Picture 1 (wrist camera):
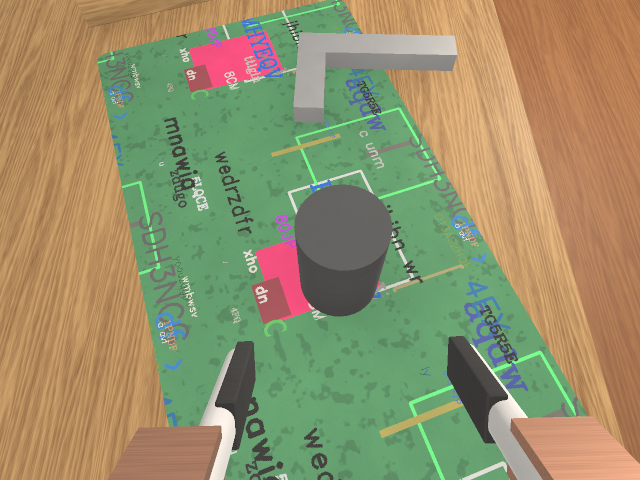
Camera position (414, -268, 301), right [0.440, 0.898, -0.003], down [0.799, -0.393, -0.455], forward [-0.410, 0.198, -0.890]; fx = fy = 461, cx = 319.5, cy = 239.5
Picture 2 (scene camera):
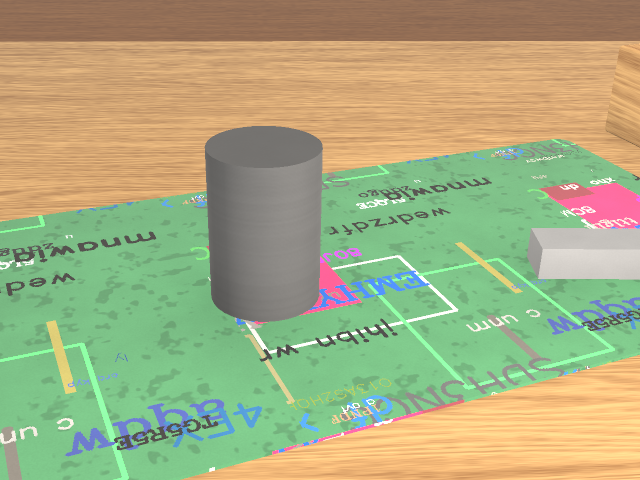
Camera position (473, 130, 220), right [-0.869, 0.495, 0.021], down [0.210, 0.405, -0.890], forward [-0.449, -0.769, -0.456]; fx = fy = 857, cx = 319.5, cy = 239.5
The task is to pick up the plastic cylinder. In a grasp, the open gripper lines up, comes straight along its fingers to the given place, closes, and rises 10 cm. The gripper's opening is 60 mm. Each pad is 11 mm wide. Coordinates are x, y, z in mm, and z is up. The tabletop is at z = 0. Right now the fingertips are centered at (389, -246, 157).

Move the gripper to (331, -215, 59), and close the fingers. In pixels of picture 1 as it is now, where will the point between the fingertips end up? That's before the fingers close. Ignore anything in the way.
(340, 279)

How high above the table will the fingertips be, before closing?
59 mm

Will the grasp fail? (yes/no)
yes
